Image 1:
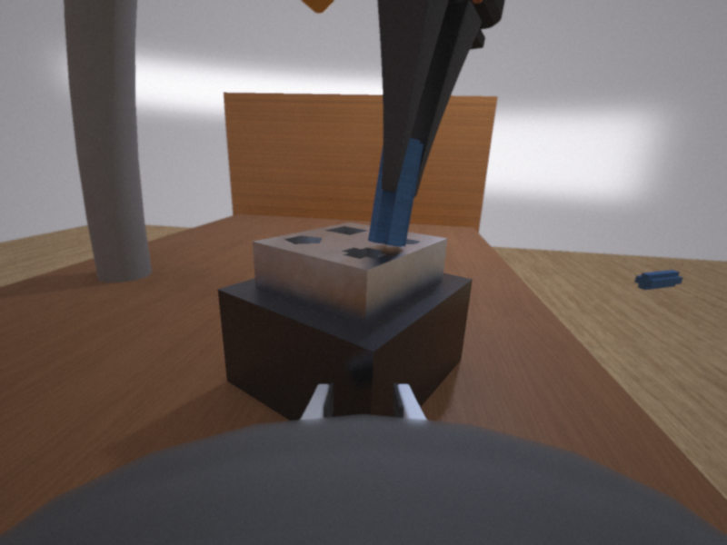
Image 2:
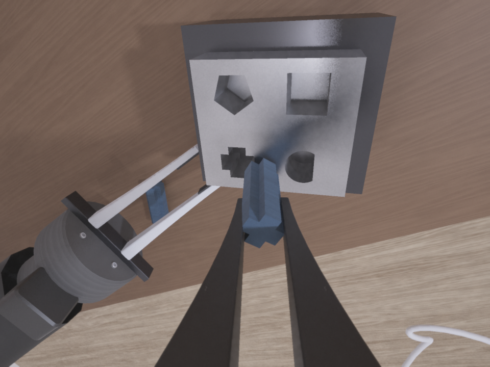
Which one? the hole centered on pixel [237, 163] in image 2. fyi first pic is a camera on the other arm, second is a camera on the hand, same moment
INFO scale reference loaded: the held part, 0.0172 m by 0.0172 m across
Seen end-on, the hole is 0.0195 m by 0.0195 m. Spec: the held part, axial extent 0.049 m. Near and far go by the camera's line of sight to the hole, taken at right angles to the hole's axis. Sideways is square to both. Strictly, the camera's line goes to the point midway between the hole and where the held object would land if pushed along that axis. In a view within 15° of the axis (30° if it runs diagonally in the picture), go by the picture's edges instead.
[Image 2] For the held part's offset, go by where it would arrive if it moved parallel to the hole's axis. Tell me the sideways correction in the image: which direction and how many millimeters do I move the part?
Left, 14.4 mm

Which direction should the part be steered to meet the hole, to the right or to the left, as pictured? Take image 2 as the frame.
It should be steered to the left.

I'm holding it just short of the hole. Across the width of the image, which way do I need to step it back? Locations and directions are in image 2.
To the left.

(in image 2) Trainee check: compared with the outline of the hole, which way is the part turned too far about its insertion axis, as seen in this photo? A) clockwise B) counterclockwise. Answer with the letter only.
A

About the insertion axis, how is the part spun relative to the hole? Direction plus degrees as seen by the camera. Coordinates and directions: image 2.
CW 32°

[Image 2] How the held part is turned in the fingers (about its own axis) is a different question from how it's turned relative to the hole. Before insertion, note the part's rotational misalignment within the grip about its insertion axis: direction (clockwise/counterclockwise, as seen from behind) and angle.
Clockwise, 32°

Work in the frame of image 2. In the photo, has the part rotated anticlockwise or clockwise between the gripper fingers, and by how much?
It has rotated 32° clockwise between the fingers.

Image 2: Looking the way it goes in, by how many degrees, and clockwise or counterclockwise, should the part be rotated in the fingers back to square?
It should be rotated 32° counterclockwise back to square.

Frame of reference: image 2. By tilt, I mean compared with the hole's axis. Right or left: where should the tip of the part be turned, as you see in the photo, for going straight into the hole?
right
